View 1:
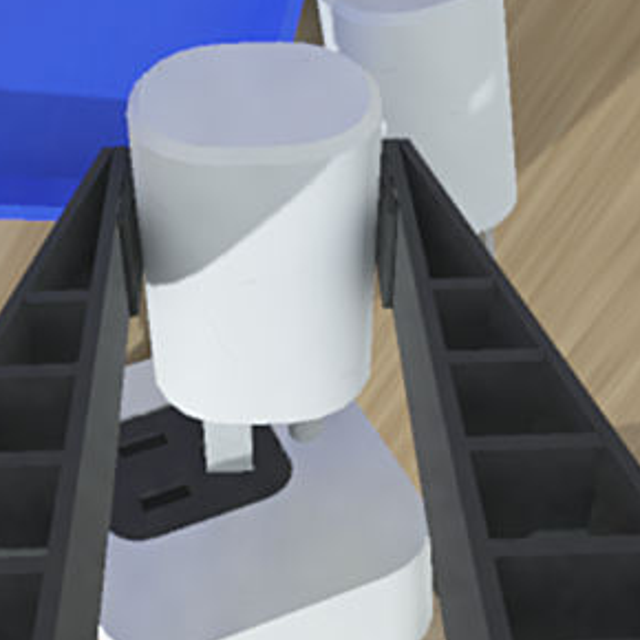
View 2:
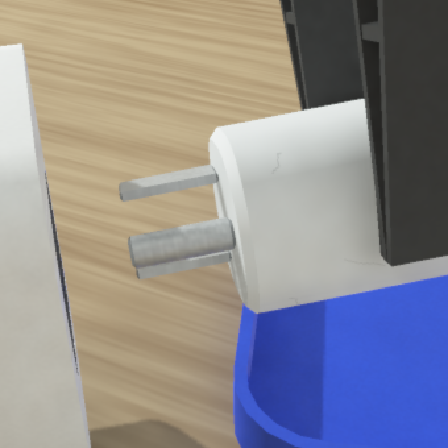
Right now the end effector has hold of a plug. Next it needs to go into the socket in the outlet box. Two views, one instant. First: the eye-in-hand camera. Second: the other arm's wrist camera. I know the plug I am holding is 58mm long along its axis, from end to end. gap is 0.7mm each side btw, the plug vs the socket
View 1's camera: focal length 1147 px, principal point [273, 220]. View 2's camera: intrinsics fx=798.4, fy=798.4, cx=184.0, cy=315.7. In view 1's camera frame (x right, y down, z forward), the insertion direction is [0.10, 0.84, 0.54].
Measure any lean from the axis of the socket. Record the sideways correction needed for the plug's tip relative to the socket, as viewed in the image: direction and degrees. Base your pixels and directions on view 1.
Right, 3.9°

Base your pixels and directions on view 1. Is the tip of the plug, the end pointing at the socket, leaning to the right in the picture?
No

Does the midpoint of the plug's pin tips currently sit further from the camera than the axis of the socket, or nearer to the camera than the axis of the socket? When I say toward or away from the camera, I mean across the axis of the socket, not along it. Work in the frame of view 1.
nearer

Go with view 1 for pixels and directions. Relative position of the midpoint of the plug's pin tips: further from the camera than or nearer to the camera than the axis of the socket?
nearer

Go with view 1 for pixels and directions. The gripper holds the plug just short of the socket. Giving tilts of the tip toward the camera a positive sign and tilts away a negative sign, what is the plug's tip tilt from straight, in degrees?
-4.8°

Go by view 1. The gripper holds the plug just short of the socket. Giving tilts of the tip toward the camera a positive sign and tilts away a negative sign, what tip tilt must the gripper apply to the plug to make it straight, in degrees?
+4.8°

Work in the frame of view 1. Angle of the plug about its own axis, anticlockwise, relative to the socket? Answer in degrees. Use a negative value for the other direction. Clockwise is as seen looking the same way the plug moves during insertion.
-19.4

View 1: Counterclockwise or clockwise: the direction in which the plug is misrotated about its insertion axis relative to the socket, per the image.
clockwise
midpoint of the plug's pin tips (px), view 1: [264, 434]
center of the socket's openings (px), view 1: [185, 458]
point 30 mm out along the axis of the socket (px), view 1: [156, 308]
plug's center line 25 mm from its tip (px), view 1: [260, 306]
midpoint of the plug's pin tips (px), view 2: [128, 241]
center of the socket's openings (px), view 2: [61, 272]
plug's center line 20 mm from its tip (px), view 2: [258, 215]
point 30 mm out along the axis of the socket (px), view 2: [234, 245]
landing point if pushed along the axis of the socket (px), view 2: [56, 252]
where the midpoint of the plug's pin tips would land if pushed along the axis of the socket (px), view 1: [272, 487]
